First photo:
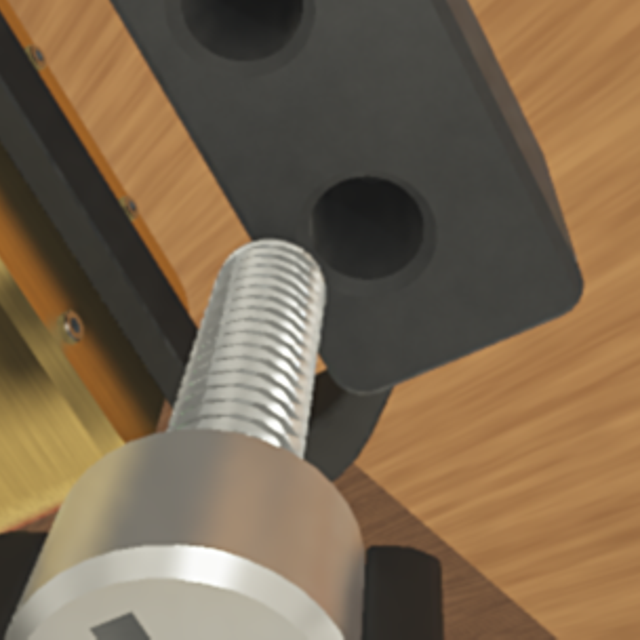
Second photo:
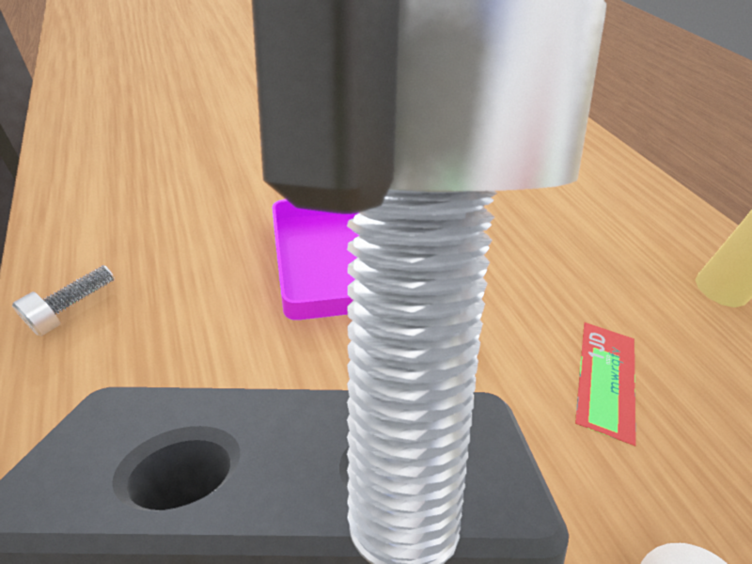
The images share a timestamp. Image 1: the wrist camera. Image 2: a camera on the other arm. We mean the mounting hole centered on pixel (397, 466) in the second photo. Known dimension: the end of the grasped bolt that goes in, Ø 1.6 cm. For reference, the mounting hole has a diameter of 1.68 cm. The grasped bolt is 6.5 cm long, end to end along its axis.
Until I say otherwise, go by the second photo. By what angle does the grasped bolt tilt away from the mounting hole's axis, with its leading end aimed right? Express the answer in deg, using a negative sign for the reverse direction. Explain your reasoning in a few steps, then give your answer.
Leading end at [403, 526]
50 mm back along its center line: [422, 164]
If it were straight, that would be at [422, 164]
The difference has a component of 0.0 px right
At about 9.56 px/mm, that's 0.0 / 9.56 = 0.0 mm
Its tail end leans asin(0.0 / 50) = 0° that way
=> 0
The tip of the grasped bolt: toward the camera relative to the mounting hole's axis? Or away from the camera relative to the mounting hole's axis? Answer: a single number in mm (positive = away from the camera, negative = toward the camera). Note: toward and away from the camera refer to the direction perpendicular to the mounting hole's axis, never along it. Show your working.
The second photo: leading end at [403, 526], mounting hole at [397, 466]
The first photo: leading end at [271, 285], mounting hole at [366, 234]
Let g be the gap along the axis, d the offset away from the second photo's camera, and s the offset to the right in the second photo
s ≈ 1.4 mm
In the second photo it looks -7.9 mm out along the axis: 0.75 g + 0.66 d - 0.01 s = -7.9
In the first photo it looks -13.0 mm across the axis (right is positive): 0.91 d + 0.42 s = -13.0
Solving: g = 2.6 mm, d = -14.9 mm
=> -14.9
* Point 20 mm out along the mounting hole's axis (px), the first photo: [360, 313]
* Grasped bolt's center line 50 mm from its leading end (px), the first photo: [207, 564]
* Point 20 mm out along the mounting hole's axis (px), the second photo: [402, 365]
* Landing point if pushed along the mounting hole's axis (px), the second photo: [402, 541]
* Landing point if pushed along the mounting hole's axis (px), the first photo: [274, 275]
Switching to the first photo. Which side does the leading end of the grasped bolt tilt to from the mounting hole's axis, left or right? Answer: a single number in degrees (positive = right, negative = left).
0
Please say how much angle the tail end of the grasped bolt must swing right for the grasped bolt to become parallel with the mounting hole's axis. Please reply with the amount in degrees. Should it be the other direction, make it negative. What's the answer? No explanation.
0
